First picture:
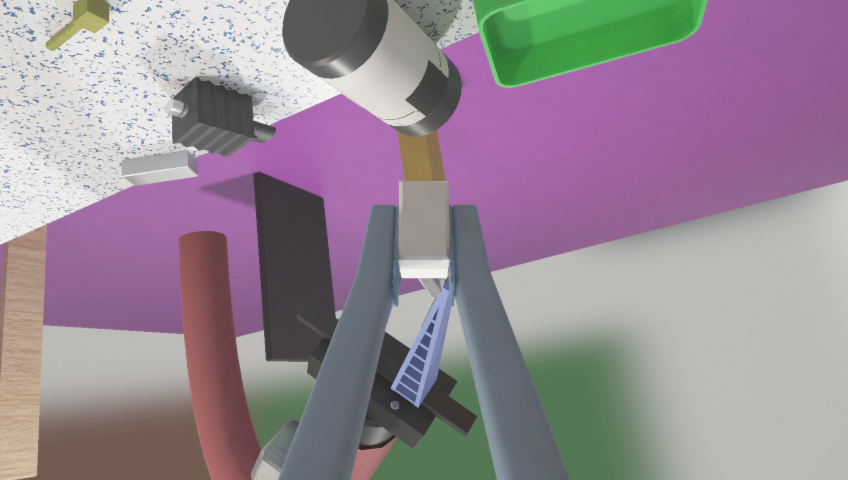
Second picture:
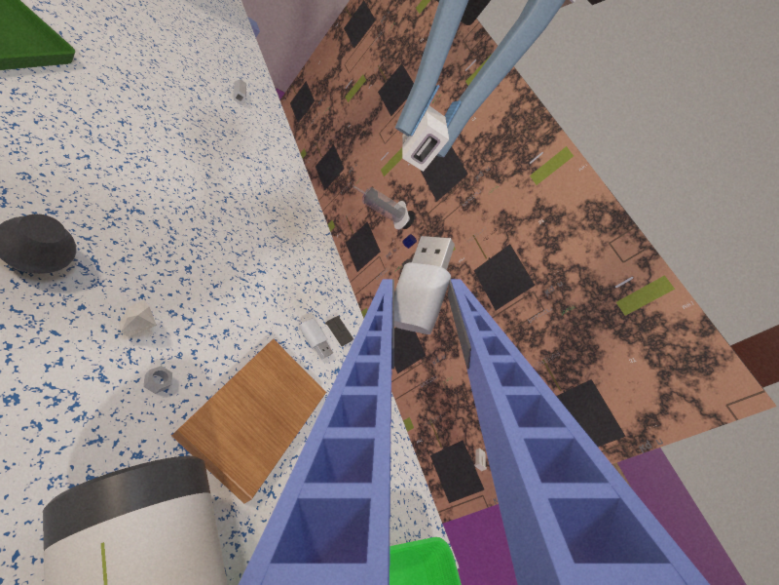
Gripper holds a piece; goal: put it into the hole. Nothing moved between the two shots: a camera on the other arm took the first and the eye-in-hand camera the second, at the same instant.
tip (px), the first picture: [429, 283]
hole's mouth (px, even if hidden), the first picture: [424, 243]
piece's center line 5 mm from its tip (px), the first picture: [428, 278]
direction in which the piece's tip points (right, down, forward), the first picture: [0.04, 0.29, -0.95]
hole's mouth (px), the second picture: [425, 149]
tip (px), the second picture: [437, 239]
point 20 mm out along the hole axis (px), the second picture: [427, 172]
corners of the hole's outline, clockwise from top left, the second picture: [429, 135], [438, 141], [421, 162], [412, 156]
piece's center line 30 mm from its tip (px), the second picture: [411, 317]
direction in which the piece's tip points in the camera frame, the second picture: [0.33, -0.90, 0.29]
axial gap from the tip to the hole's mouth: 63.6 mm
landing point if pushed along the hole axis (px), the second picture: [429, 151]
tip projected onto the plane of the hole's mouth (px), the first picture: [431, 244]
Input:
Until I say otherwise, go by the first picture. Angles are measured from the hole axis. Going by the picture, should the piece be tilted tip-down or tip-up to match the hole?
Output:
tip-up
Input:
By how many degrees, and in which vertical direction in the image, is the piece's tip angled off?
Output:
31° down
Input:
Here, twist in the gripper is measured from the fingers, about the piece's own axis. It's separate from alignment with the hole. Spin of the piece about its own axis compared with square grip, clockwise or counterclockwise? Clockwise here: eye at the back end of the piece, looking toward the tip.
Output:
counterclockwise
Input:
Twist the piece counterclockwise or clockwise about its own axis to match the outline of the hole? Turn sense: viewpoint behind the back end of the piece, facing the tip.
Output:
counterclockwise
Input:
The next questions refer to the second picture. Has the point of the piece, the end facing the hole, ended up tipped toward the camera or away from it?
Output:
Toward the camera
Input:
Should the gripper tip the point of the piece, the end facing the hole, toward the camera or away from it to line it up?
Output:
Away from it
